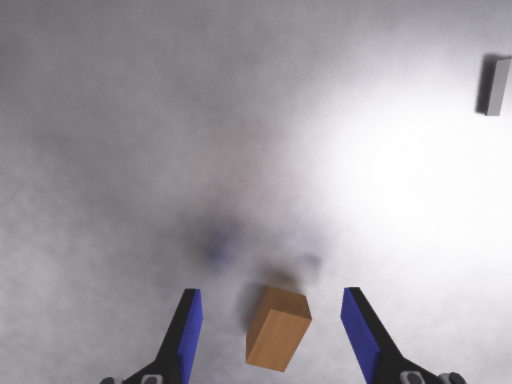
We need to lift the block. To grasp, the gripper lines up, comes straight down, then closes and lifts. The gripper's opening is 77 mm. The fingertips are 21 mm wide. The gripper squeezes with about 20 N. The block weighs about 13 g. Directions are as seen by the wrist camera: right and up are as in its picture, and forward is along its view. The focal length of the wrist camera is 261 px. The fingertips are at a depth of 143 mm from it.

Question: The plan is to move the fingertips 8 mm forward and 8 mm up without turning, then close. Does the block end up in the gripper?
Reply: No.

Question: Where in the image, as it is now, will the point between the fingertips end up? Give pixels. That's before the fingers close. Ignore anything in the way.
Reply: (270, 283)

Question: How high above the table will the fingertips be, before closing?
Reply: 10 mm

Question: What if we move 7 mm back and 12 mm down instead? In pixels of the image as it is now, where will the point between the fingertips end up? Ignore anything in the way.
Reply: (272, 331)

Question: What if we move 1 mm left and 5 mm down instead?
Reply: (270, 312)

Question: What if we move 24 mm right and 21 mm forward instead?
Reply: (308, 288)

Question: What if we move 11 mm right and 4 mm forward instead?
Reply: (291, 299)

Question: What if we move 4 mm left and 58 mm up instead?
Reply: (265, 198)
